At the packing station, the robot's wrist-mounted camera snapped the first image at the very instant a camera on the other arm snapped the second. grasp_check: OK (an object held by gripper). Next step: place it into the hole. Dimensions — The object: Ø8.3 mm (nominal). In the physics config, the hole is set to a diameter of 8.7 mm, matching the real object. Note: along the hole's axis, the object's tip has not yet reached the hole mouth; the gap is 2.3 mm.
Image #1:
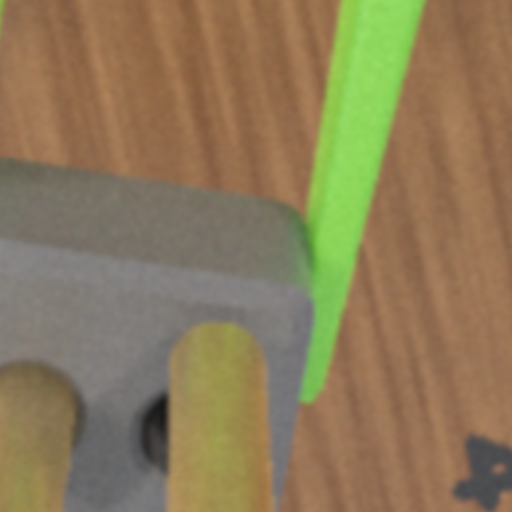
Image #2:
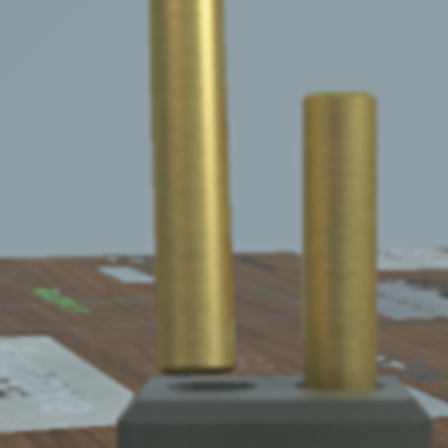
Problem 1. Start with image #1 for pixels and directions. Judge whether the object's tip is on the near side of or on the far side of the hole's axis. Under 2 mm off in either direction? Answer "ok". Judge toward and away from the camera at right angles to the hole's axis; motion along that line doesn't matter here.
near side

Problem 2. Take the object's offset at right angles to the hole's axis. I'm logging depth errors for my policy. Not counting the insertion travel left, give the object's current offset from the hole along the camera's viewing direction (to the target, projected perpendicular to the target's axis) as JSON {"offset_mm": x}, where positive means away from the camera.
{"offset_mm": -8.2}

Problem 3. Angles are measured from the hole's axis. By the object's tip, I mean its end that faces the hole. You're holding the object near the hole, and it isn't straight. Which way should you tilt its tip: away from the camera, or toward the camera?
away

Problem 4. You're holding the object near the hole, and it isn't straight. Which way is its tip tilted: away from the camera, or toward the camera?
toward
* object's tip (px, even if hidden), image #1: [217, 360]
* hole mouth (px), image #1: [187, 438]
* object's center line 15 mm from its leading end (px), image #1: [219, 450]
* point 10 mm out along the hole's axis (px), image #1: [186, 483]
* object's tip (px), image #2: [197, 373]
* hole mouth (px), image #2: [211, 386]
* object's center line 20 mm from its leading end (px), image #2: [191, 186]
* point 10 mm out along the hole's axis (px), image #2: [211, 296]
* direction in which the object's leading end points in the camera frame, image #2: [0.03, 0.99, -0.10]
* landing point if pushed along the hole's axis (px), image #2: [197, 395]
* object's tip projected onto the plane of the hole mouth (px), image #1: [217, 351]
